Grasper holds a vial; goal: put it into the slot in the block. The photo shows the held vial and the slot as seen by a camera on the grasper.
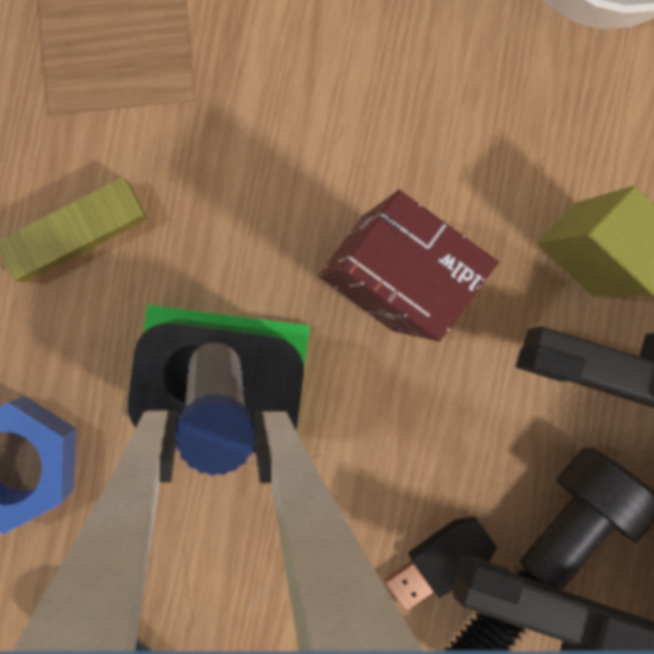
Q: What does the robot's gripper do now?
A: Swing the vial's back end 2.4 deg left and 15.8 deg toward the top of the picture, pivoting on its tip. Move the vial 7.8 mm left and 4.6 mm toward the bottom of the picture. Then slide it straight in.
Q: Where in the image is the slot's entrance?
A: [191, 375]
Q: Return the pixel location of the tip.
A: [214, 365]
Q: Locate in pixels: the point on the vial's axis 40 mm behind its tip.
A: [215, 429]
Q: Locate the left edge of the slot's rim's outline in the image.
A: [162, 375]
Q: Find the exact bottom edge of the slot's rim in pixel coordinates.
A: [191, 404]
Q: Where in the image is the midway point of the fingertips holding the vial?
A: [215, 419]
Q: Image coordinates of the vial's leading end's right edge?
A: [237, 365]
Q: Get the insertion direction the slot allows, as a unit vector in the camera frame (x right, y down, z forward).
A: [0.04, 0.02, 1.00]
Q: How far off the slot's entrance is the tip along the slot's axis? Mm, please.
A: Hard to tell when looking along the axis: about 9 to 34 mm. A look from the side would settle it.
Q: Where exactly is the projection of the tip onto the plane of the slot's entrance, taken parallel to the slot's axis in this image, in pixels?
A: [217, 360]
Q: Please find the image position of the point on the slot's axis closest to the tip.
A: [186, 382]
